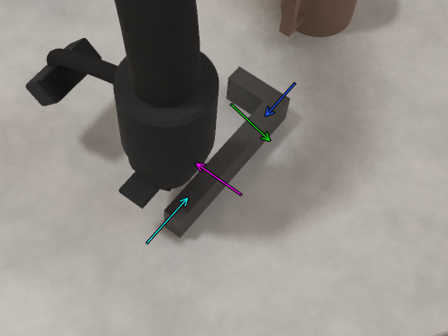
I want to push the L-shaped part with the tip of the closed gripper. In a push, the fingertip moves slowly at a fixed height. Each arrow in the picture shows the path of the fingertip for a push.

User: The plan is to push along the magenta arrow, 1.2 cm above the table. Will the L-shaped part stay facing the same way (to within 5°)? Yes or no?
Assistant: No
